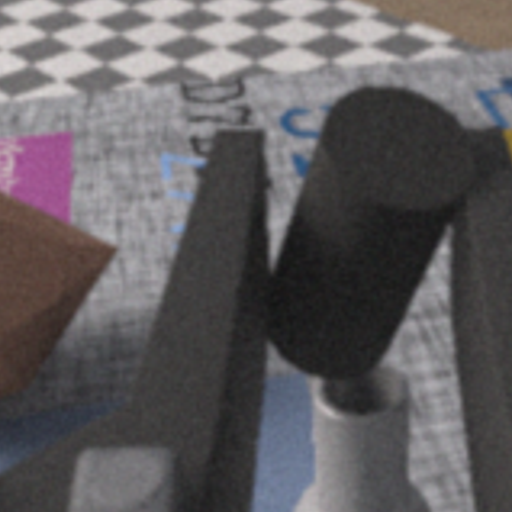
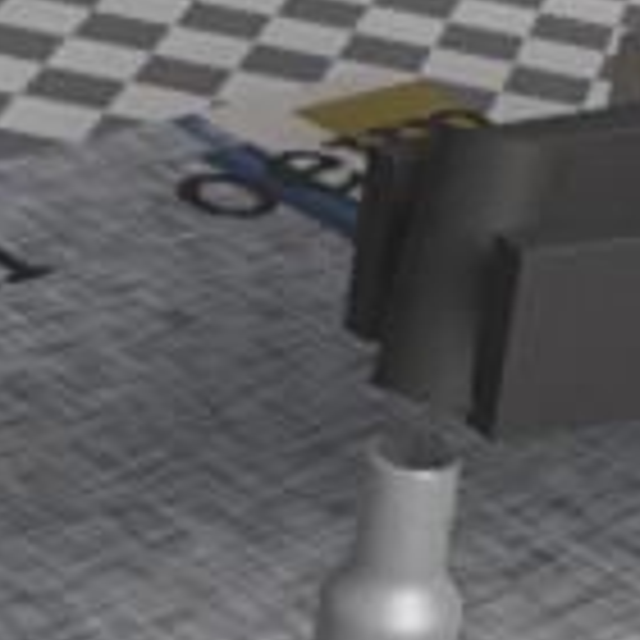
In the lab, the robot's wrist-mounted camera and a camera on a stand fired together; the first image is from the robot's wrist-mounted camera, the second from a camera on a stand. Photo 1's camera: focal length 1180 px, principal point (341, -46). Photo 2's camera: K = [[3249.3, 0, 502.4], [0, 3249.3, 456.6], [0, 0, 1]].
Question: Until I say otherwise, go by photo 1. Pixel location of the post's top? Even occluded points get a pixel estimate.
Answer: (361, 387)
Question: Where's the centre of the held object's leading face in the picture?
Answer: (327, 318)
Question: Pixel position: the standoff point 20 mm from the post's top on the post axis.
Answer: (359, 237)
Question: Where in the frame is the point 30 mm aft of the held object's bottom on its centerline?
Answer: (397, 149)
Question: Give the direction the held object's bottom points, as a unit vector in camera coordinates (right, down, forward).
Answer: [-0.24, 0.74, 0.62]
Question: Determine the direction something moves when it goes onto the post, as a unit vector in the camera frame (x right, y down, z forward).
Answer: [0.02, 0.94, 0.34]
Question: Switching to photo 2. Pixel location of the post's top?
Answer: (413, 451)
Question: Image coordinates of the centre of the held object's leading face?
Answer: (434, 401)
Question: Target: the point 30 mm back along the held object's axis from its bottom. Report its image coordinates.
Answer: (502, 147)
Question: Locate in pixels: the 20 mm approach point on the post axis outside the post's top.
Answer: (437, 297)
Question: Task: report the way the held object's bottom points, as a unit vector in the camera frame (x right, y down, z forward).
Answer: [-0.26, 0.96, 0.05]
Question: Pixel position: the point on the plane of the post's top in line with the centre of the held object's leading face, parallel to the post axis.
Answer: (424, 468)
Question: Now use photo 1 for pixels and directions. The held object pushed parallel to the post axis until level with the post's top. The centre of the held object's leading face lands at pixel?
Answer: (328, 381)
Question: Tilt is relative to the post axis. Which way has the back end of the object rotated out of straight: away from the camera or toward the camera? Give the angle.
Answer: Toward the camera, 21°
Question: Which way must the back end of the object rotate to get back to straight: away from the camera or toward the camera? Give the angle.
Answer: Away from the camera, 21°
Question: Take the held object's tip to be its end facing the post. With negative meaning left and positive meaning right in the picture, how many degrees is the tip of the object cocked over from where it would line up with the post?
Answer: -14°
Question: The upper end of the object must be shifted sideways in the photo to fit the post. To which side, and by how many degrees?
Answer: Left, 14°
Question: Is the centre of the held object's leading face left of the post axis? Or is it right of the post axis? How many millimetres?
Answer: left, 3.8 mm
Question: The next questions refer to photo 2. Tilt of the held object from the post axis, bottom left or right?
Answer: left
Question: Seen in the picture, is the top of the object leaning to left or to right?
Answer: right
